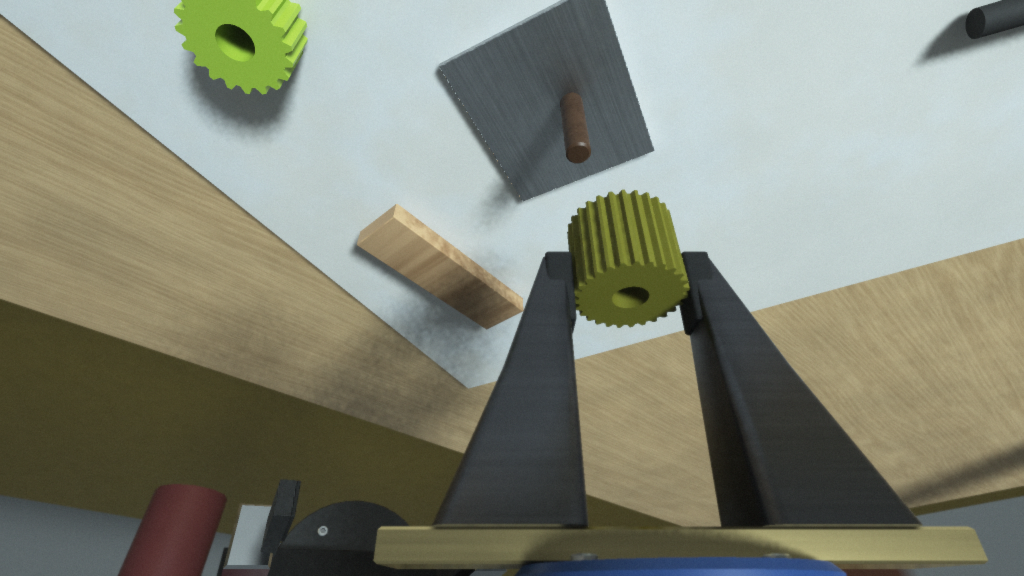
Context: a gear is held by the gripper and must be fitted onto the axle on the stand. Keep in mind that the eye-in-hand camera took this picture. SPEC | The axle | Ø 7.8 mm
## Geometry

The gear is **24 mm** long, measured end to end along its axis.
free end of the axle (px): [578, 154]
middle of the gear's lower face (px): [618, 227]
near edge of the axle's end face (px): [576, 145]
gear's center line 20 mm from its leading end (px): [628, 285]
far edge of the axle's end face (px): [580, 162]
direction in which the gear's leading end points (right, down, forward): [0.00, -0.80, 0.59]
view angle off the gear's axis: 48°
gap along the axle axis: 28 mm
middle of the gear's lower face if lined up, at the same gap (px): [587, 214]
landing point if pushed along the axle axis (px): [606, 167]
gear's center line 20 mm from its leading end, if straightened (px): [629, 282]

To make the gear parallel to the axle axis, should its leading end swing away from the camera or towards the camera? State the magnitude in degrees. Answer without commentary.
away, 3°

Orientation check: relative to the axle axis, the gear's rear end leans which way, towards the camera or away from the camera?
away

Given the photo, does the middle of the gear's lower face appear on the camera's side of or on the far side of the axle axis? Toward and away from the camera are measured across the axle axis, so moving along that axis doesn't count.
far side
